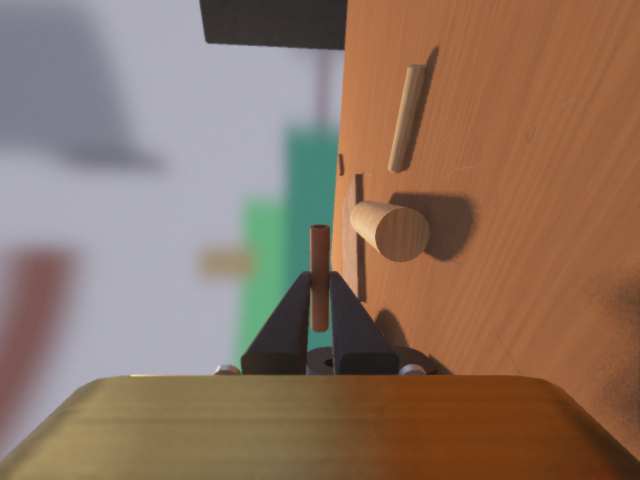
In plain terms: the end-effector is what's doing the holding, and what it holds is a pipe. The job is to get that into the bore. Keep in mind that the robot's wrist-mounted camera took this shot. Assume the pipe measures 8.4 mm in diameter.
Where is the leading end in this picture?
(320, 326)

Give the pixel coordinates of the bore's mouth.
(333, 362)

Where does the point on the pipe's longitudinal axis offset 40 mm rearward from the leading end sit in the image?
(320, 248)

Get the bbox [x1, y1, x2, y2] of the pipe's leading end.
[311, 321, 328, 332]

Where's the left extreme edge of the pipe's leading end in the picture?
(311, 326)

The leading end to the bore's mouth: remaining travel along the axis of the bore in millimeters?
17 mm

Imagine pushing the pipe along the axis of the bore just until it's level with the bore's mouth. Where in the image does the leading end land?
(319, 363)

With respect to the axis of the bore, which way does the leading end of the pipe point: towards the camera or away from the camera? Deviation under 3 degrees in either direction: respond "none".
Away

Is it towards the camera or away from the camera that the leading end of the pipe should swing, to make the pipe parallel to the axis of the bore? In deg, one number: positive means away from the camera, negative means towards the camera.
-21

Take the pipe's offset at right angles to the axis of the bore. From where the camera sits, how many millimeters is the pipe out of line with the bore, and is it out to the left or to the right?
7 mm, to the left

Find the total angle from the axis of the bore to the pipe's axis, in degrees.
21 degrees
